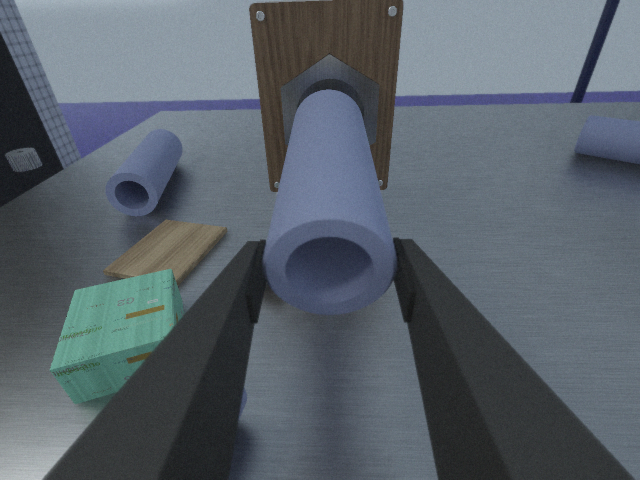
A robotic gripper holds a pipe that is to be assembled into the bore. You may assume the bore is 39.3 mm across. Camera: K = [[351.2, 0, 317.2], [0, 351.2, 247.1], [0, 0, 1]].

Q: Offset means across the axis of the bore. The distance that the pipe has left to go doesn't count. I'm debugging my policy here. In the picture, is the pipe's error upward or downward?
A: Downward
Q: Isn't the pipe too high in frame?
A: No
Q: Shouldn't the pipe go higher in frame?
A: Yes
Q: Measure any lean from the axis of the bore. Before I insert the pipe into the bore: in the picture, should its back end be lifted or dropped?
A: Lifted
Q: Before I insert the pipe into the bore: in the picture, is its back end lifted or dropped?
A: Dropped
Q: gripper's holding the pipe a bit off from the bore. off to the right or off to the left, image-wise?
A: to the left
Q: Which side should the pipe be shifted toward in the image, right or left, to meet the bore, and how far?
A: Right, 1 mm
